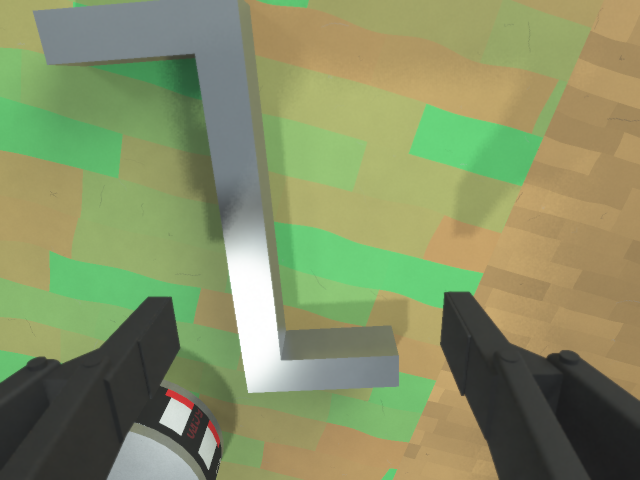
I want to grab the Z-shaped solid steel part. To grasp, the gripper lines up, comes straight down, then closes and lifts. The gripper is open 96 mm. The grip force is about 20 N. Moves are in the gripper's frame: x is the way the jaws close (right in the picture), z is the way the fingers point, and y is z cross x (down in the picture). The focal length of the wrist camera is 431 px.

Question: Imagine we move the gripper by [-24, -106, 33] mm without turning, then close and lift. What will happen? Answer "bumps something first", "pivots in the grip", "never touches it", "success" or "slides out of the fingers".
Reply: bumps something first

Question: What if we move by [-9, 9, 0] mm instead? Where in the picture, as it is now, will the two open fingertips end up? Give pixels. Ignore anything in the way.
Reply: [157, 345] and [416, 341]

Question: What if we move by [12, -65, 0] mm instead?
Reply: [185, 140] and [498, 131]

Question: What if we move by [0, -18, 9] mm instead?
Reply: [177, 267] and [439, 262]

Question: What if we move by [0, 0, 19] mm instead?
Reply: [192, 297] and [430, 293]

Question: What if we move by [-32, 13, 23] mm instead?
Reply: [125, 321] and [350, 318]

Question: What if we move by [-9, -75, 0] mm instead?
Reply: [111, 109] and [429, 100]
